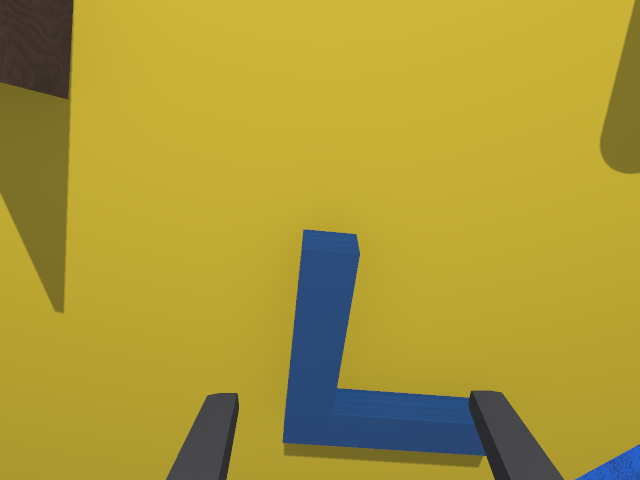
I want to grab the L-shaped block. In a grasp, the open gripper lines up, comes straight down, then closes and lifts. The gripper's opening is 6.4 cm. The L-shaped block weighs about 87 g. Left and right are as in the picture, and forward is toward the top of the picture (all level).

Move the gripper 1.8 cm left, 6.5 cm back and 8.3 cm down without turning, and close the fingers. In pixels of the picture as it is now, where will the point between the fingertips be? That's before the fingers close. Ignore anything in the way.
(301, 363)

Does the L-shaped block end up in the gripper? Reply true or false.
true
